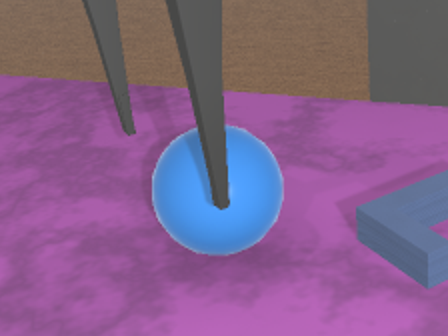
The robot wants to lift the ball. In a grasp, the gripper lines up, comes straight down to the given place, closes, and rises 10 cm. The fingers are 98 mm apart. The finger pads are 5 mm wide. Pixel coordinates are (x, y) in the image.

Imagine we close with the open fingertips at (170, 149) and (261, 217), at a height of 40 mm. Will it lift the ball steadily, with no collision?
Yes
